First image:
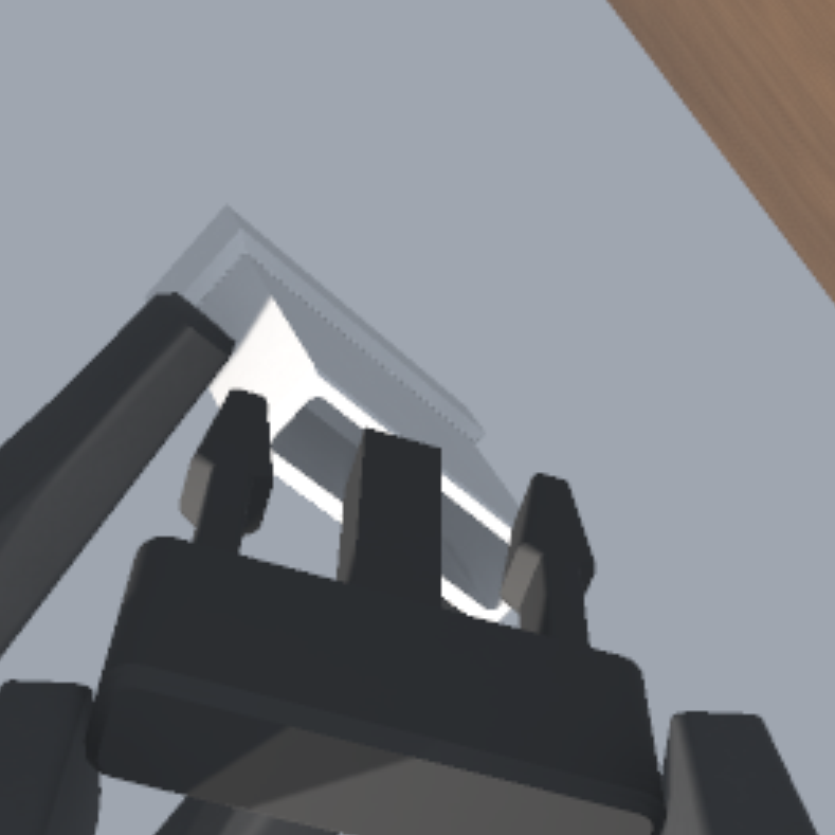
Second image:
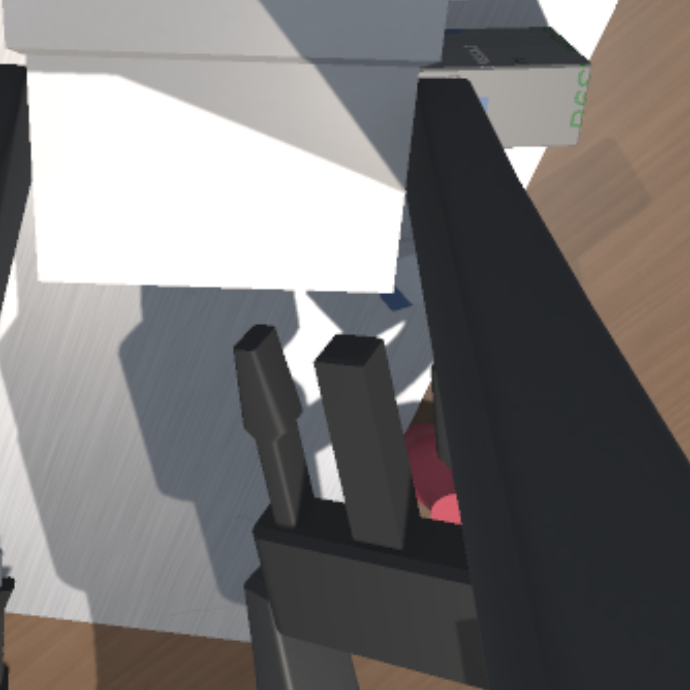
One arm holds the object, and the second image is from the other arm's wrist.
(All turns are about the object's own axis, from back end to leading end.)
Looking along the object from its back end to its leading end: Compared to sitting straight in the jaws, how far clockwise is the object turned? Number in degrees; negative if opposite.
15
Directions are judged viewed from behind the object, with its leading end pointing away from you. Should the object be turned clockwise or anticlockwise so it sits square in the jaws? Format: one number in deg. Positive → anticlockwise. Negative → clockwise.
15
